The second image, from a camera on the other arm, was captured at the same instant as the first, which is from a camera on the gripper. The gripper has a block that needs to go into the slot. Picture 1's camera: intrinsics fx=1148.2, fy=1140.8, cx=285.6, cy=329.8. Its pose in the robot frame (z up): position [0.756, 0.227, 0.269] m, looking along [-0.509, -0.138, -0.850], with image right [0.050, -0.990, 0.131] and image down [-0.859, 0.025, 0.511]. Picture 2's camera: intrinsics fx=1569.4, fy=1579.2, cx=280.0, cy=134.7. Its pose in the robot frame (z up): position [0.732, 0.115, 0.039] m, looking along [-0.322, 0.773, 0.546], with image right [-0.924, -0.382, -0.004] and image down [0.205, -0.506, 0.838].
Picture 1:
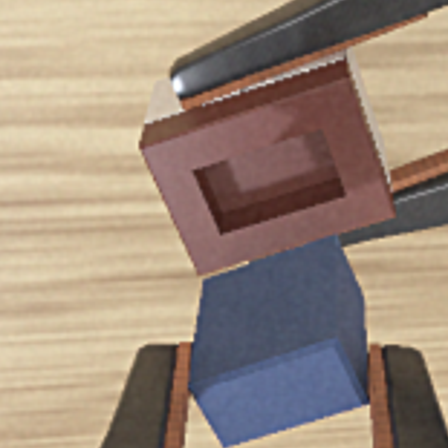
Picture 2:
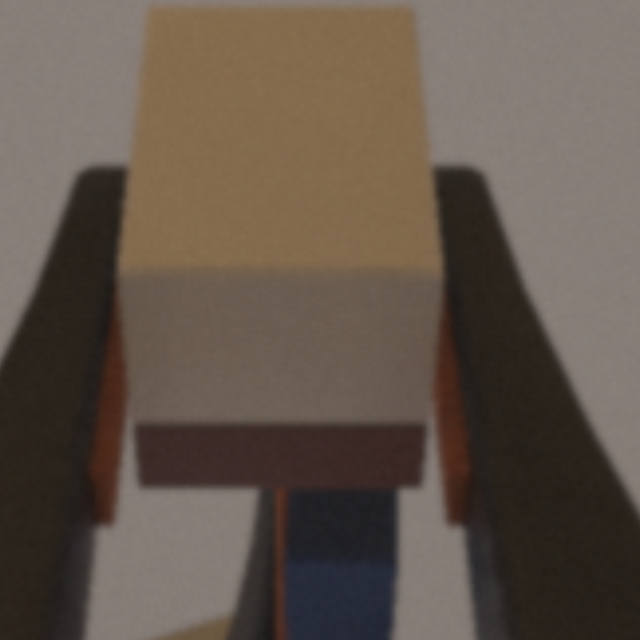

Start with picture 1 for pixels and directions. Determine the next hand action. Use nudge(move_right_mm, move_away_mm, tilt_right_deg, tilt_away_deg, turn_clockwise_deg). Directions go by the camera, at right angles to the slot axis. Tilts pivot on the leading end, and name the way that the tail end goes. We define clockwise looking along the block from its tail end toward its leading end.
nudge(-2.1, -5.5, 1, -1, 3)

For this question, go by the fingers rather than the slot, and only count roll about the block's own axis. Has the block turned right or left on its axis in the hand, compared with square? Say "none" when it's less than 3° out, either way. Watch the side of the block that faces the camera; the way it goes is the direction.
left

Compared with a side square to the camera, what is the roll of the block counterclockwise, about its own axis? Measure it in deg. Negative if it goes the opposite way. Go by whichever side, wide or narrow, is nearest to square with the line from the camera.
26

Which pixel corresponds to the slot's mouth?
[269, 183]

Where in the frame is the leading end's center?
[284, 284]

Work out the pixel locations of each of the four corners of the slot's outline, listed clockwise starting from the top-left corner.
[191, 170], [322, 128], [346, 196], [220, 235]

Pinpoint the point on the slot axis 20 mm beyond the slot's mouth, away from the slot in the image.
[267, 257]

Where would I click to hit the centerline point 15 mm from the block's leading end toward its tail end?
[280, 354]

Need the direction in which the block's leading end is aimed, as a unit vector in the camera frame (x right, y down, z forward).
[0.03, -0.57, 0.82]

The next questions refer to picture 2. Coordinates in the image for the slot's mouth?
[280, 343]

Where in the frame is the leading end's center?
[345, 472]

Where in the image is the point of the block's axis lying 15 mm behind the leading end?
[342, 563]

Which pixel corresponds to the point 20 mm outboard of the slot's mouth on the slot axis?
[280, 488]

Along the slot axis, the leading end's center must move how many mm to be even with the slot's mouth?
18 mm

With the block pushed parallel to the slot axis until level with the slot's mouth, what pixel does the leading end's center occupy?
[350, 343]

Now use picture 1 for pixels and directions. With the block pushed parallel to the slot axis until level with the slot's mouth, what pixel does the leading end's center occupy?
[284, 219]
